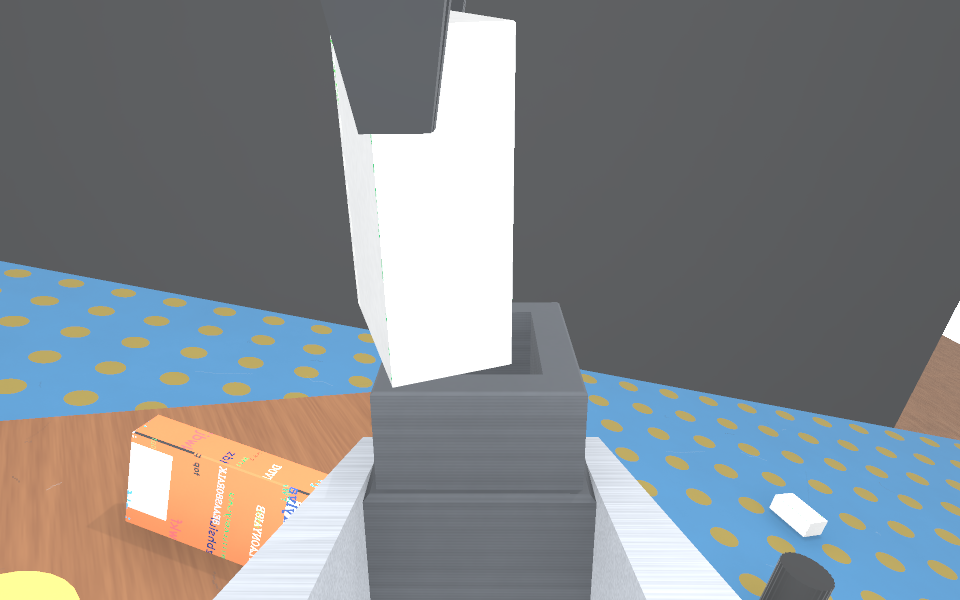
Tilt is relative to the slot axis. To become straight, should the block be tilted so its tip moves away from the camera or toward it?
It should be tilted so its tip moves toward the camera.

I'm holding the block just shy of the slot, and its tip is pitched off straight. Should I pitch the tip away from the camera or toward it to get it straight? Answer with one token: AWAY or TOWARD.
TOWARD

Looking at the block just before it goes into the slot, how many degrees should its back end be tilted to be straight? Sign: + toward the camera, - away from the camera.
-7°

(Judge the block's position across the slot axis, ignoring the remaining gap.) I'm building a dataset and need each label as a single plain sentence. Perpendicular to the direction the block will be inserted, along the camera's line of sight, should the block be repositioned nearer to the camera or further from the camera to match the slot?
It should be repositioned further from the camera.

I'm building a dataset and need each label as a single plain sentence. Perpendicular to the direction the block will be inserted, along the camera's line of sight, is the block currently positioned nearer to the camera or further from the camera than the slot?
It is positioned nearer to the camera.

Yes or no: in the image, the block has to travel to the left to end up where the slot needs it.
No

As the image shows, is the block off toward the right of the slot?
No

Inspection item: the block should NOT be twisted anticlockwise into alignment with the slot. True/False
True

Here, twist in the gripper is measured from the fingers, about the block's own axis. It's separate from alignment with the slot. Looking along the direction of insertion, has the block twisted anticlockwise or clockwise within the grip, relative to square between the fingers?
anticlockwise
